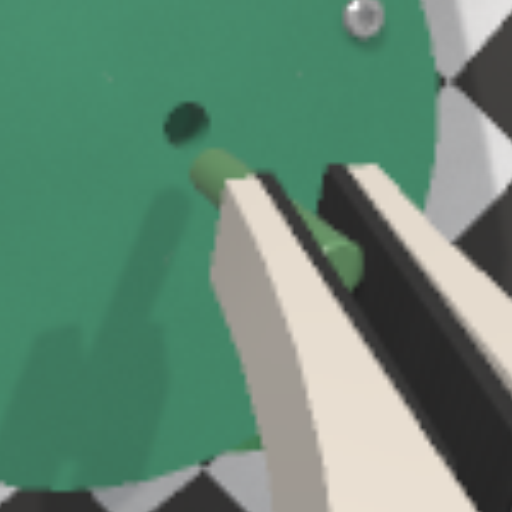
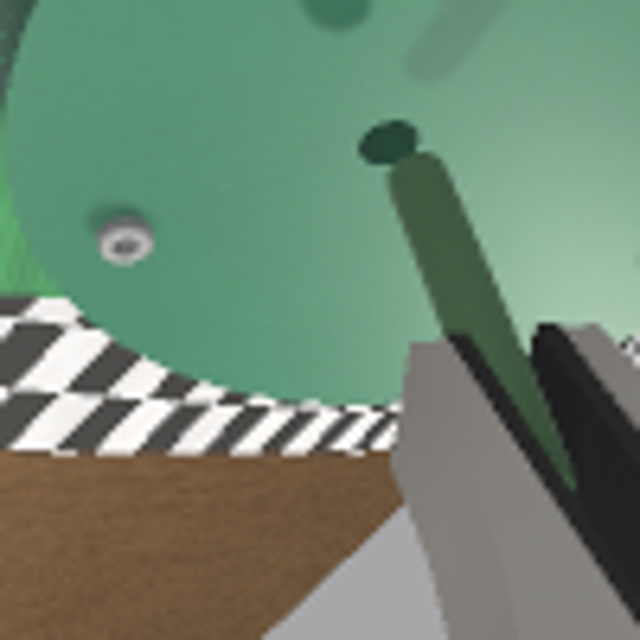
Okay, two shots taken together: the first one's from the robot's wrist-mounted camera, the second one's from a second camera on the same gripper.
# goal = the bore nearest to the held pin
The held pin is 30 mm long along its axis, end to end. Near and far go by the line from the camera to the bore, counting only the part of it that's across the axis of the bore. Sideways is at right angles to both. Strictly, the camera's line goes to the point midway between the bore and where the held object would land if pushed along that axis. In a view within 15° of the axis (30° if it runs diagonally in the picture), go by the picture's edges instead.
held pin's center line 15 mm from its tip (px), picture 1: [268, 215]
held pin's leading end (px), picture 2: [414, 173]
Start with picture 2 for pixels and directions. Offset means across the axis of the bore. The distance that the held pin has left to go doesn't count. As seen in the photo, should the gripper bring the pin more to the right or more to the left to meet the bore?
It should bring it more to the left.
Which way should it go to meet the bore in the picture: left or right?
Left
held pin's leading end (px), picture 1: [211, 170]
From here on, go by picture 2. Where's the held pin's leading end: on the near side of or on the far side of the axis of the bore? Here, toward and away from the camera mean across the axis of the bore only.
near side
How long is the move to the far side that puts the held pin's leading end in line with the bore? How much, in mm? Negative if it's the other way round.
3
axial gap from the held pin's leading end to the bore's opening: 7 mm
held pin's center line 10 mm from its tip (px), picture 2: [453, 269]
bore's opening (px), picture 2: [389, 143]
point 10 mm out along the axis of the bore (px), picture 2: [418, 236]
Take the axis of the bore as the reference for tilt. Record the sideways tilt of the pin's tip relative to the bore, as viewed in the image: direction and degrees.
Left, 3°
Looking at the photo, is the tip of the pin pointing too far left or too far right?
It's pointing too far left.
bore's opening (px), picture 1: [187, 126]
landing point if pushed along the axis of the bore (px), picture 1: [188, 157]
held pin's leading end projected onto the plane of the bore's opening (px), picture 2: [395, 113]
